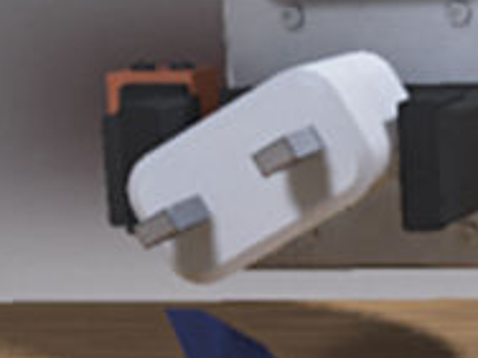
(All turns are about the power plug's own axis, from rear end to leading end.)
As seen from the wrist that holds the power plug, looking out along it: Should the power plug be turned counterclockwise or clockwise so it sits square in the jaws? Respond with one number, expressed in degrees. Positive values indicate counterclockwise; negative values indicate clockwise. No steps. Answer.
+29

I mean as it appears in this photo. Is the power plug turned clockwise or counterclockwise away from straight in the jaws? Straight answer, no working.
counterclockwise
